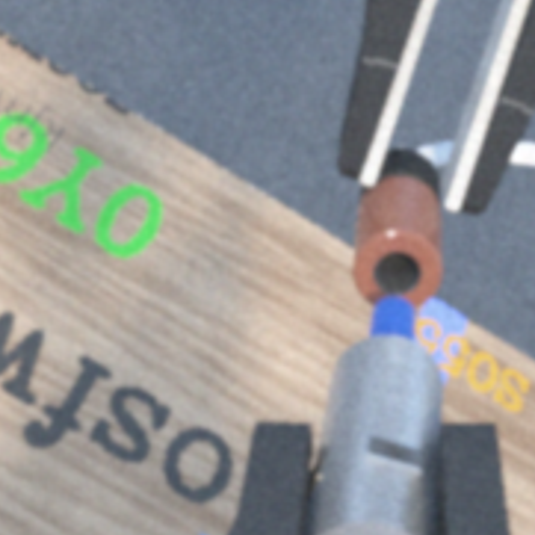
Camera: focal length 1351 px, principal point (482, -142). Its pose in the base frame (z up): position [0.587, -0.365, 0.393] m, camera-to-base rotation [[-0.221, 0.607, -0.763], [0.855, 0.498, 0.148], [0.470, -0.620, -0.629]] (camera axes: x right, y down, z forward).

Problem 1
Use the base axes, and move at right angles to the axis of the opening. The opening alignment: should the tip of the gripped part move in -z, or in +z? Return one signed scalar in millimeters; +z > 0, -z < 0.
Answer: 1.2

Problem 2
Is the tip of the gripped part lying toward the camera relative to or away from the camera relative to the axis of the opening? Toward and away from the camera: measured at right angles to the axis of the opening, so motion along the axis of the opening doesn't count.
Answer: Away

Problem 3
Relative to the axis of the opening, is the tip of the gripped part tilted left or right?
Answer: Right

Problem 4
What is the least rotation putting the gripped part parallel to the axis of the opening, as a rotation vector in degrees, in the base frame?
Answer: [-1, -1, 2]

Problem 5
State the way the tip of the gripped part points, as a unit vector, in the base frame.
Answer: [-0.87, 0.03, -0.48]

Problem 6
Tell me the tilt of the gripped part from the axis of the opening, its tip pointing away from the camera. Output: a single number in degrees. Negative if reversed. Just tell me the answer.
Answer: 0

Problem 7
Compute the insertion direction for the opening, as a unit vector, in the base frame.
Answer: [-0.87, 0.00, -0.50]

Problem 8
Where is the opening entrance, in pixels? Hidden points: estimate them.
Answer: (397, 273)

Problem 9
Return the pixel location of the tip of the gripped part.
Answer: (394, 315)

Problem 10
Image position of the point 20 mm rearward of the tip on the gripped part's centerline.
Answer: (382, 429)

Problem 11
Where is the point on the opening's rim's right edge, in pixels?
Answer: (420, 274)

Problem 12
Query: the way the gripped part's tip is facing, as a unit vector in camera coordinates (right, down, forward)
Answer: [-0.01, -0.21, 0.98]

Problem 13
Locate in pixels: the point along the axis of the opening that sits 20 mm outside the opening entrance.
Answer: (393, 377)

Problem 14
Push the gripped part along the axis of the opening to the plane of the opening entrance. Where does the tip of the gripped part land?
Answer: (395, 285)
